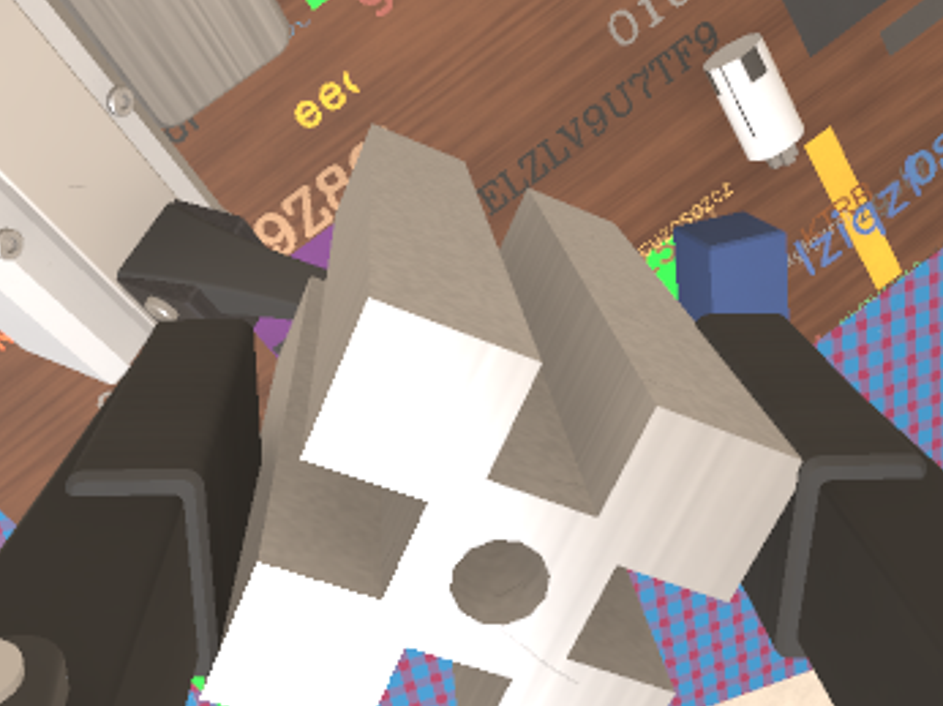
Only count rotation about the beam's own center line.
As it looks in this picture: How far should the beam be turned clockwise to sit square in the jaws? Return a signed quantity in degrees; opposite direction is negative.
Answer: -23
